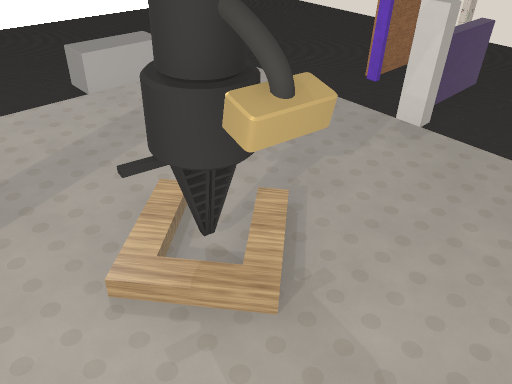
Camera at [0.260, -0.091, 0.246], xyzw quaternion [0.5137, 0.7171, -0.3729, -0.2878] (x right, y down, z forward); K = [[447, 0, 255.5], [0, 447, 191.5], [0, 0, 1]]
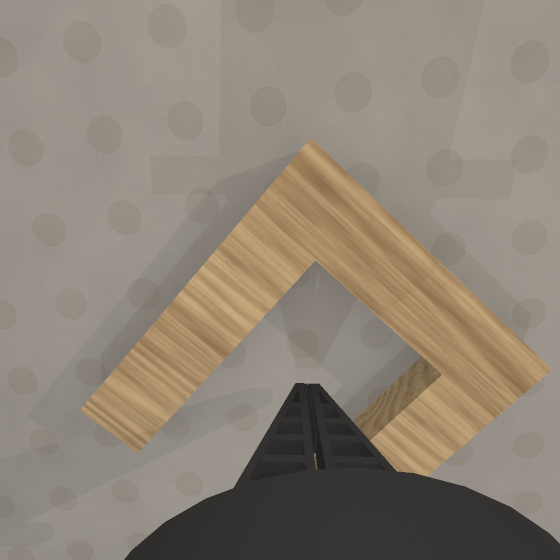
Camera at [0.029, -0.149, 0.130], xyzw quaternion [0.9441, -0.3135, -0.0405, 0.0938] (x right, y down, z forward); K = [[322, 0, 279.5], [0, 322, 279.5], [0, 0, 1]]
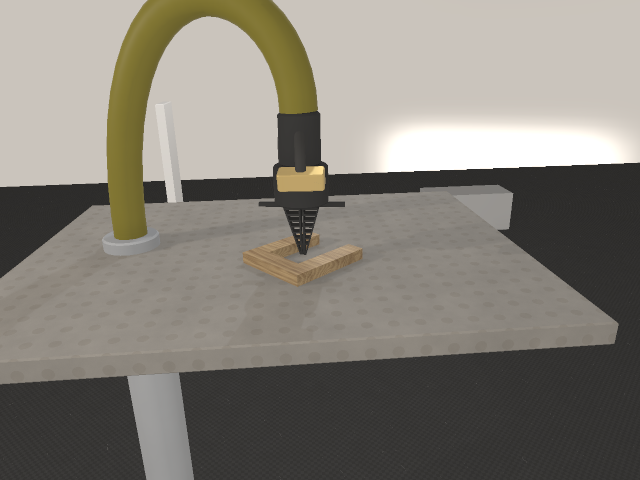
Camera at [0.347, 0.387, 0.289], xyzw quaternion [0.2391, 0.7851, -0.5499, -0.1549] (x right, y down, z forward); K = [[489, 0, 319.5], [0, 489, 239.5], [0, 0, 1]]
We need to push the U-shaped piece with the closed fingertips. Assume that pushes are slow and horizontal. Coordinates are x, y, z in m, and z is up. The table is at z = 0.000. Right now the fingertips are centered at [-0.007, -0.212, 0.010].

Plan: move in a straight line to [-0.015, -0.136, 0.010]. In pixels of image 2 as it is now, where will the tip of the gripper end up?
[171, 256]

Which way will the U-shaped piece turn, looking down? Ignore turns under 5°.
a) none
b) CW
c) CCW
b
